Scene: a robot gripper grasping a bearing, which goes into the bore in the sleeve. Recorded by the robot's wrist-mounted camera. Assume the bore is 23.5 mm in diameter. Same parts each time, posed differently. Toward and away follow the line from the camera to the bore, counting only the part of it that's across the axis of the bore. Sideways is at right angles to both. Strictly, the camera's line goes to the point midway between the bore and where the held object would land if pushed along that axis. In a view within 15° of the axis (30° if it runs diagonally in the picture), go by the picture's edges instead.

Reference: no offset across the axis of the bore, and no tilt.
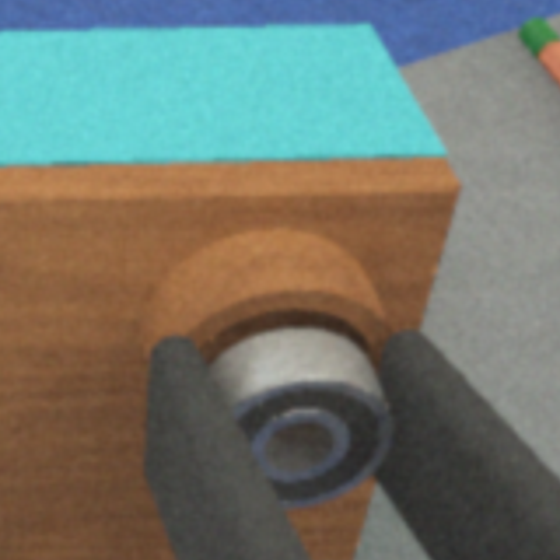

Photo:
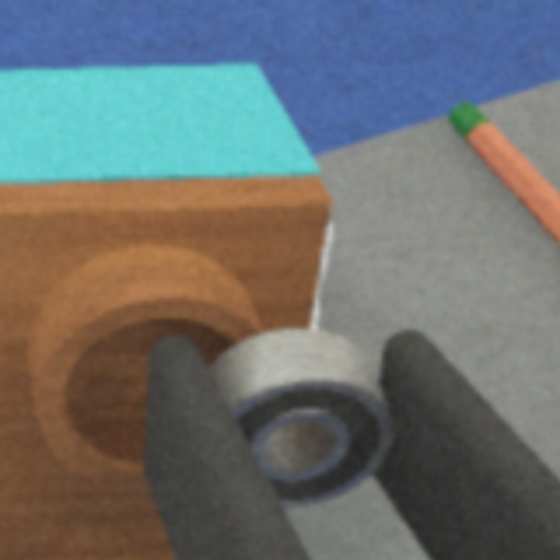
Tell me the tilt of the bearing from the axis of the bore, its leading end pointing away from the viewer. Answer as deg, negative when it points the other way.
-5.5
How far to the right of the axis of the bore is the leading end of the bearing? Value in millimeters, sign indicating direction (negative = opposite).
15.0
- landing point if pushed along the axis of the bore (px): (279, 389)
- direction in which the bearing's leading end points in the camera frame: [-0.03, -0.62, 0.78]

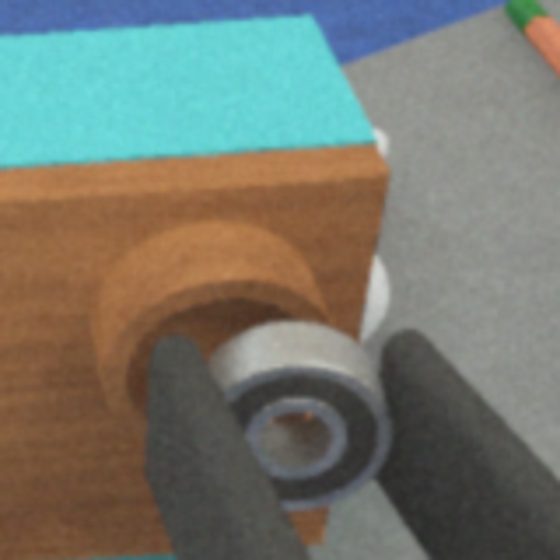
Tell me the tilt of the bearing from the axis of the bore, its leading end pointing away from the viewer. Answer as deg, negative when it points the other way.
9.2
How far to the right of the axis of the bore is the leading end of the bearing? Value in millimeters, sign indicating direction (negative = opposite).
7.1
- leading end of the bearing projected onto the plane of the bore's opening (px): (272, 358)
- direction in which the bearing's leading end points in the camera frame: [0.11, -0.52, 0.85]
